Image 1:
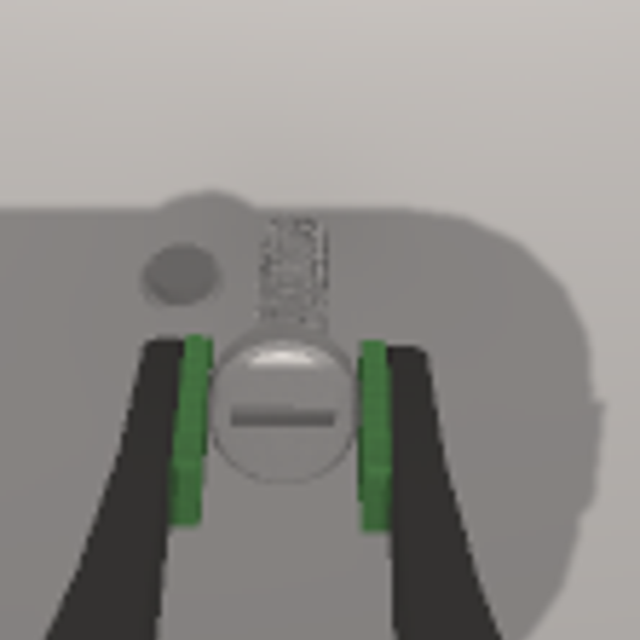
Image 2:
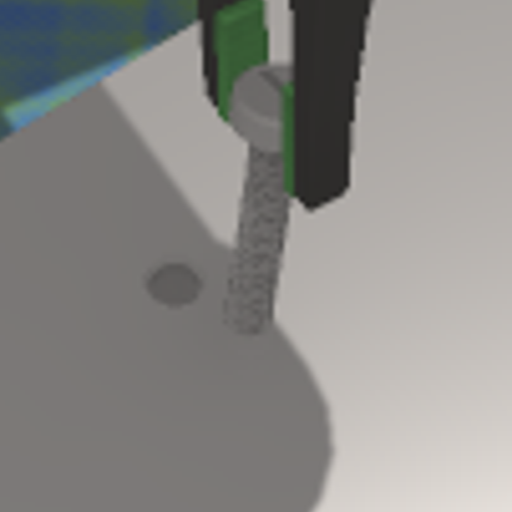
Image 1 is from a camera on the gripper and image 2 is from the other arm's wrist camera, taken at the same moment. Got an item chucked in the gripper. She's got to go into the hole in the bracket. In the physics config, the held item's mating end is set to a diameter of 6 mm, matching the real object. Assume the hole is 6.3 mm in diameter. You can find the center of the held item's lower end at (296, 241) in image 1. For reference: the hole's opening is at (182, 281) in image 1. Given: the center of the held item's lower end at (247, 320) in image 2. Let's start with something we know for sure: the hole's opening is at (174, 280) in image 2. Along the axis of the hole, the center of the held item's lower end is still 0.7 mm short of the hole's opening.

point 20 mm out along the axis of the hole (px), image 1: (192, 413)
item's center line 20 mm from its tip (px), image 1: (289, 328)
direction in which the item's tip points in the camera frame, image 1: [0.01, -0.19, 0.98]
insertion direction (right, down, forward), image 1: [-0.11, -0.38, 0.92]
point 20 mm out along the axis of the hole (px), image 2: (172, 186)
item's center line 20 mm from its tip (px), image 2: (266, 200)
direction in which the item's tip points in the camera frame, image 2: [-0.09, 0.69, 0.72]
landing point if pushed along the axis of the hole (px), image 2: (247, 323)
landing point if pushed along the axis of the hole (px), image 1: (295, 237)

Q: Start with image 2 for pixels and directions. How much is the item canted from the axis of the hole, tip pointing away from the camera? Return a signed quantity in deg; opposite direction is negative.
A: -12

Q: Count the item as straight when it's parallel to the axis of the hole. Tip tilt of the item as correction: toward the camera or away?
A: As correction, the tip should be tilted 12° away from the camera.

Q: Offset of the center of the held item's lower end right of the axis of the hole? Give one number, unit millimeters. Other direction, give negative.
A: 9

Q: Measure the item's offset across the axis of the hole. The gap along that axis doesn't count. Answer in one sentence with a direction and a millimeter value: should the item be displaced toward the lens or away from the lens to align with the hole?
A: It should be displaced 6 mm away from the lens.

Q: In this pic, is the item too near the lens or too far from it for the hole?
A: Too near

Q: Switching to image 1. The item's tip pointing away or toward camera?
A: away

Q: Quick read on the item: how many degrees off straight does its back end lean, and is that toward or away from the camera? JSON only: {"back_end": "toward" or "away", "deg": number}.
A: {"back_end": "toward", "deg": 12}
